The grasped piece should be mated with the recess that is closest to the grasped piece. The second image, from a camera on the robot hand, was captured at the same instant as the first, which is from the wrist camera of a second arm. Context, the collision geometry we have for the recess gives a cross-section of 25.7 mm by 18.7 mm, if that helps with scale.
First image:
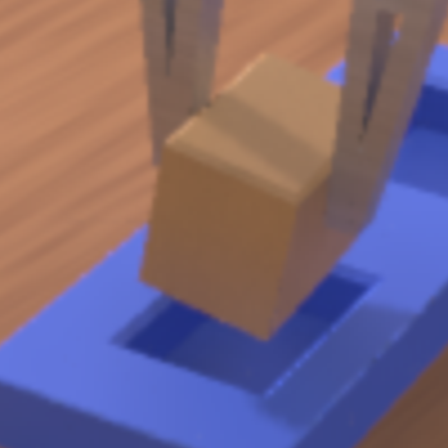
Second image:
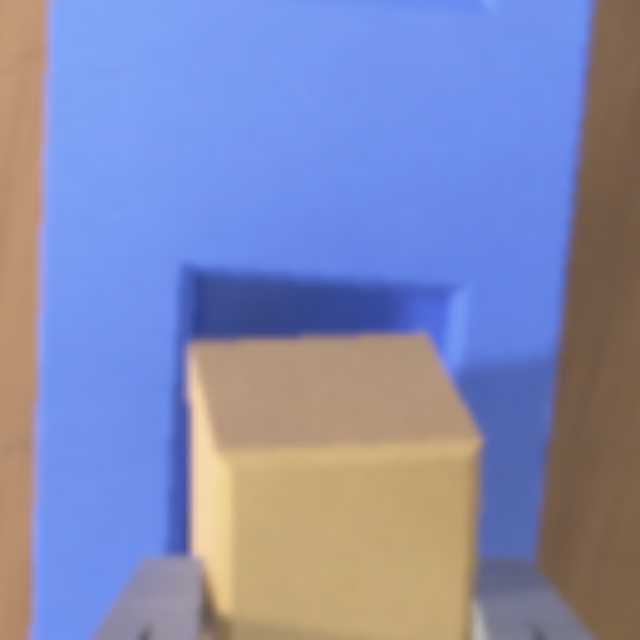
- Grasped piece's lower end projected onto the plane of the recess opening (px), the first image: (249, 309)
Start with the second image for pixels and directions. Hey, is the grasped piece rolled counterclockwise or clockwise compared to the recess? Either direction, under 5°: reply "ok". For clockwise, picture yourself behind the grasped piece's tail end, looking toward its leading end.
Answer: ok
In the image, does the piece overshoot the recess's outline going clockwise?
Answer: No.
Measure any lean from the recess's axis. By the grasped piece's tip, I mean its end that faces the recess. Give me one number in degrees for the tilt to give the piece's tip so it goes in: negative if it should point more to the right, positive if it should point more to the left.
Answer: -11°
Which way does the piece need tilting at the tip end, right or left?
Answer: Right
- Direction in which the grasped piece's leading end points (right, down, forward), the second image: [-0.11, -0.29, 0.95]
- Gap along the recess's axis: 0.006 m
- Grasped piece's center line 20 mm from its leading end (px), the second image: (347, 618)
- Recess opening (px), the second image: (311, 453)
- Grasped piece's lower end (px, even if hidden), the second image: (306, 488)
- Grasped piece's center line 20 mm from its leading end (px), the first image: (281, 123)
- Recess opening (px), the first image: (249, 309)
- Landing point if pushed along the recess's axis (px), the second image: (311, 454)
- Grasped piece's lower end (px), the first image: (249, 264)
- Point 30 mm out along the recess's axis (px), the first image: (252, 81)
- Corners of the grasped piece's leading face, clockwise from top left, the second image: (201, 349), (412, 340), (405, 618), (204, 629)
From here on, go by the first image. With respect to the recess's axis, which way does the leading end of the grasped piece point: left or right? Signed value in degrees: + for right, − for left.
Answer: -9
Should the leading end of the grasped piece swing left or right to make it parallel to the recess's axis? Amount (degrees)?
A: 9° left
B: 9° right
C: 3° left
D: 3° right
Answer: B
